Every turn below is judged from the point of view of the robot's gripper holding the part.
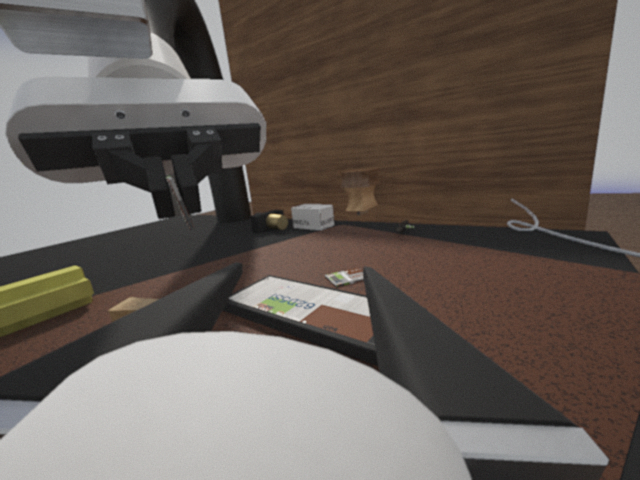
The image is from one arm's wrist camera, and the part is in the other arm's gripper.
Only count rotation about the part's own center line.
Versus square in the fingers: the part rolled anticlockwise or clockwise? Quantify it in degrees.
11° clockwise
